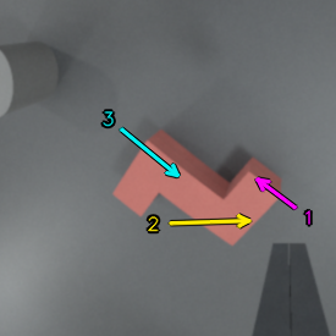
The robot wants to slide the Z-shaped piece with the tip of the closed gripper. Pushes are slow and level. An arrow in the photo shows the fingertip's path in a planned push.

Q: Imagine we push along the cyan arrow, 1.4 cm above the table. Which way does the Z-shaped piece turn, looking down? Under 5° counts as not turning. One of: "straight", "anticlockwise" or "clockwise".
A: straight

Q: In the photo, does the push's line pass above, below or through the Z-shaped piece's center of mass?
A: Through it

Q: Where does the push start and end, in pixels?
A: From (121, 129) to (177, 175)
